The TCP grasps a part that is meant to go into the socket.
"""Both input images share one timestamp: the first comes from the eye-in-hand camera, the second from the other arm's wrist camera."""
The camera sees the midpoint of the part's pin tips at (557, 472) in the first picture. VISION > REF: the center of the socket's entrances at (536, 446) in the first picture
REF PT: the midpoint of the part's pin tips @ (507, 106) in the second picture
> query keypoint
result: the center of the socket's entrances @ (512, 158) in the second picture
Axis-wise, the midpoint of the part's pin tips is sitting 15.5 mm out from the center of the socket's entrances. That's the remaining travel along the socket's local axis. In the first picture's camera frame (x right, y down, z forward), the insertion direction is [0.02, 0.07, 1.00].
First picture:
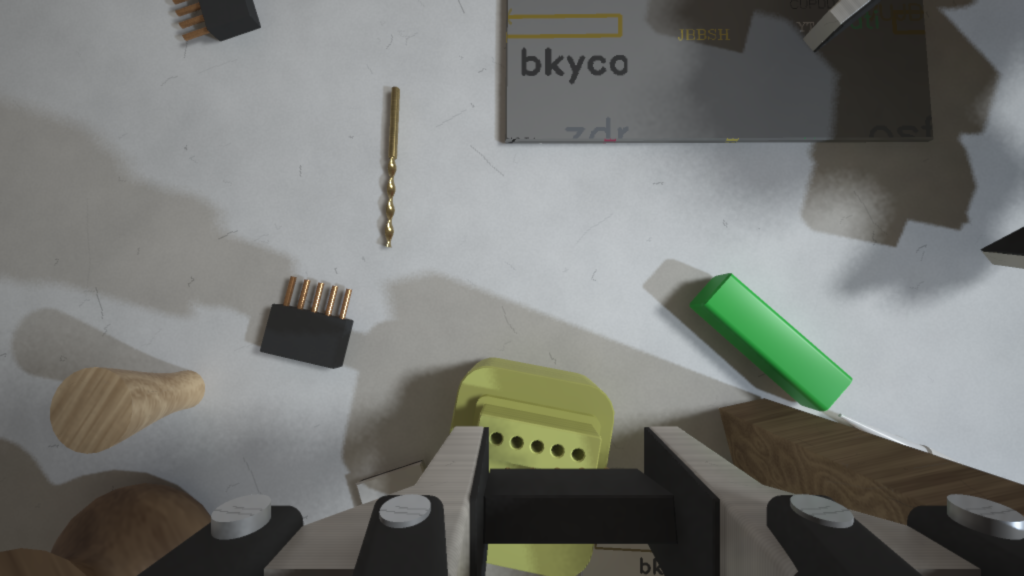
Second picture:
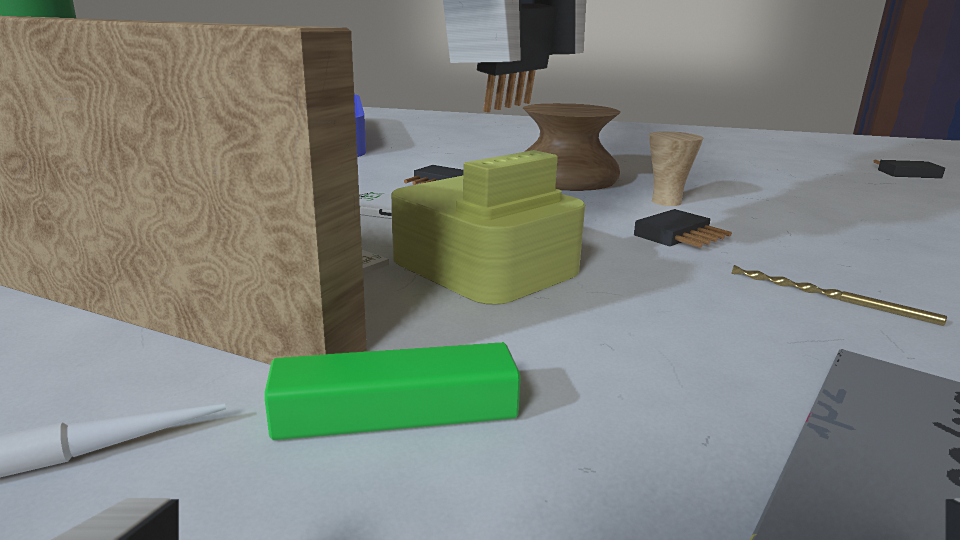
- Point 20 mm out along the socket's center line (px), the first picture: (541, 481)
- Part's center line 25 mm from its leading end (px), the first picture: (577, 514)
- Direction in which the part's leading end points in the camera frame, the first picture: [0.00, 0.23, 0.97]
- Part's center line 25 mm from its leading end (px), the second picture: (522, 14)
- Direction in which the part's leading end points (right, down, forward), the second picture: [-0.13, 0.87, 0.48]
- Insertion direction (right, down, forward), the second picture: [-0.02, 0.93, 0.38]
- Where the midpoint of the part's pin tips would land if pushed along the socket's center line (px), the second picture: (505, 160)
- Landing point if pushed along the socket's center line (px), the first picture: (551, 447)

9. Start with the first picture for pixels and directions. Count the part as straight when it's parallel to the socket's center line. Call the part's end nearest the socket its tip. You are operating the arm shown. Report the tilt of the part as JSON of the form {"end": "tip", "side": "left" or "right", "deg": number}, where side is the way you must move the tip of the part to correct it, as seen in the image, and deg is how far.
{"end": "tip", "side": "right", "deg": 2.9}

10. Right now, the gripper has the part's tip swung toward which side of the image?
Left

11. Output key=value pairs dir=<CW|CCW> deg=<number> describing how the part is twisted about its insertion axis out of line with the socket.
dir=CCW deg=10.6

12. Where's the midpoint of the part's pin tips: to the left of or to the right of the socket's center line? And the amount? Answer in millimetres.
Right, 3.5 mm

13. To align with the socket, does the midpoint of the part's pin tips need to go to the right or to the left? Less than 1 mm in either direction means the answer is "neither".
Left

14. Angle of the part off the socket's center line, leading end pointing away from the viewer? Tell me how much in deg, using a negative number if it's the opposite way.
8.6

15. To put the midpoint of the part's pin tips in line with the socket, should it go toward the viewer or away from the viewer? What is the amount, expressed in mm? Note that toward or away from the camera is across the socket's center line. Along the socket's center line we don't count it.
Toward, 0.7 mm

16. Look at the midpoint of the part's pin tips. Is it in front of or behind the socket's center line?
Behind

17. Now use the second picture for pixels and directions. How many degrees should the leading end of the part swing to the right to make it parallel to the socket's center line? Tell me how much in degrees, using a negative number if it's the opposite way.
6.6

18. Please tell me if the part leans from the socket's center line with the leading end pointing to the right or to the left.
Left
